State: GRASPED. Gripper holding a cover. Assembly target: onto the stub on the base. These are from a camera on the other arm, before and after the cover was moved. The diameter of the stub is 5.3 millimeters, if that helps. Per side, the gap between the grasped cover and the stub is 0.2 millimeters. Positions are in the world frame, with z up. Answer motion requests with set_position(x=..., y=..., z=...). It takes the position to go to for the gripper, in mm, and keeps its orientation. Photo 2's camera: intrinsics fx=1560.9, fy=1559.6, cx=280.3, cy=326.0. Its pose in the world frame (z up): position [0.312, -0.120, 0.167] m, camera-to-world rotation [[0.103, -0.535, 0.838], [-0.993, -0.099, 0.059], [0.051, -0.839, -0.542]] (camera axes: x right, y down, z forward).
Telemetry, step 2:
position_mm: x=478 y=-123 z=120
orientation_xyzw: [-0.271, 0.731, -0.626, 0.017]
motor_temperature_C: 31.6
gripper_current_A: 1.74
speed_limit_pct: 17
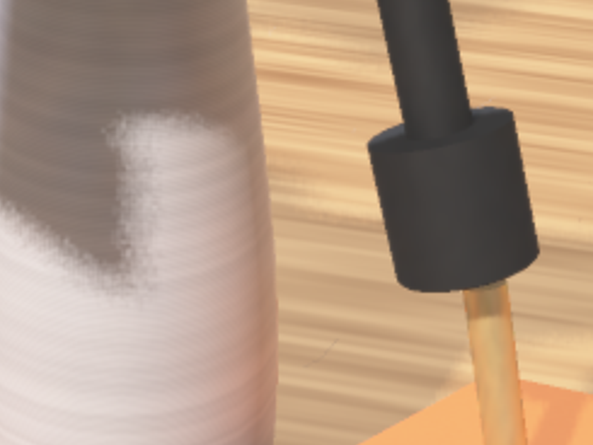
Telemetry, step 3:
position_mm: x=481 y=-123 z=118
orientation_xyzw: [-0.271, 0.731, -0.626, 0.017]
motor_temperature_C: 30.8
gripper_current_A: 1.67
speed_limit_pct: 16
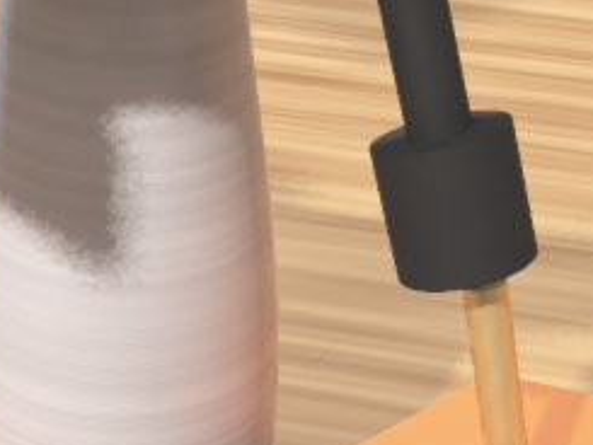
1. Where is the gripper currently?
x=481 y=-123 z=118
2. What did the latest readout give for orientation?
[-0.271, 0.731, -0.626, 0.017]
